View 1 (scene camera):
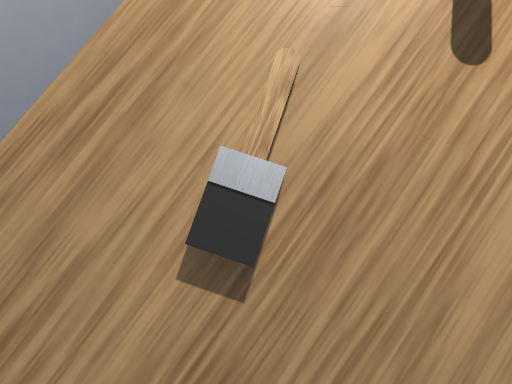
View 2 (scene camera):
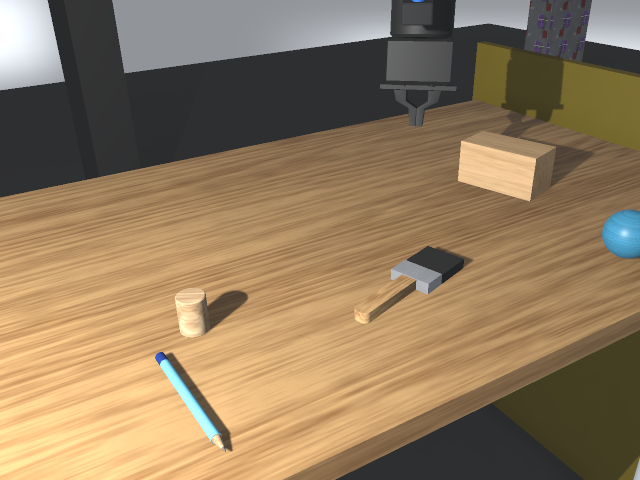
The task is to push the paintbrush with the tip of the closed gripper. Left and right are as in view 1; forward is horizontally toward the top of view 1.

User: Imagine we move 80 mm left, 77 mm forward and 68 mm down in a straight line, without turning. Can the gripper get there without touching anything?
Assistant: Yes.
